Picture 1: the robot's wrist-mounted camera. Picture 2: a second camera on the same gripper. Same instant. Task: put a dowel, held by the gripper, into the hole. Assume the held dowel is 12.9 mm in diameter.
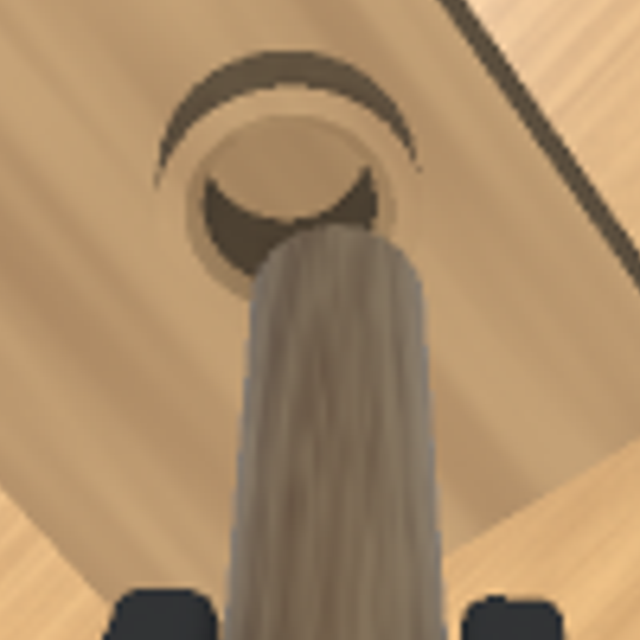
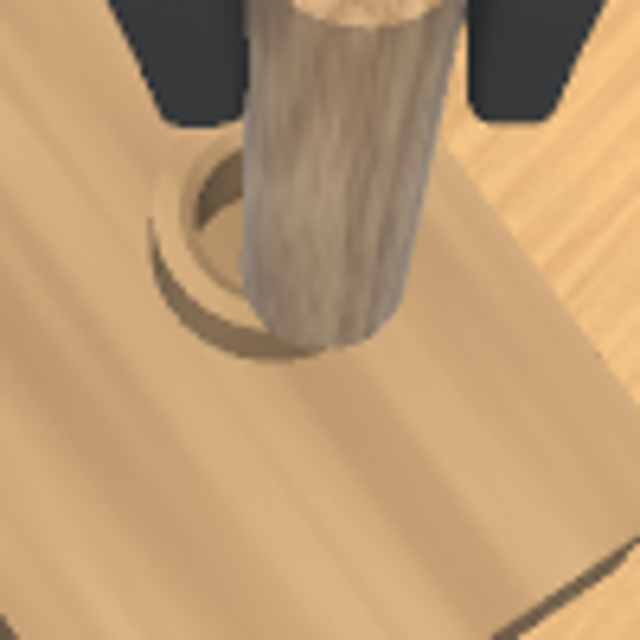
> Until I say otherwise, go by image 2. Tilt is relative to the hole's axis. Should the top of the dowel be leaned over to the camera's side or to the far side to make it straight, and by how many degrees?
To the far side, 2 degrees.
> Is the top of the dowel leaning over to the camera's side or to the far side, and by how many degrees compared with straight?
To the camera's side, 2 degrees.
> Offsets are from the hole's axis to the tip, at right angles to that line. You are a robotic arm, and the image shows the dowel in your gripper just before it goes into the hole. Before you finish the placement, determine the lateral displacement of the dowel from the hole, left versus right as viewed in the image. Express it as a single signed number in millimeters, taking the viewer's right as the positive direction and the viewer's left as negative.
+4.6 mm
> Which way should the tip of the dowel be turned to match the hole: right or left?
Left
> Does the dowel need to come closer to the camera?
No.
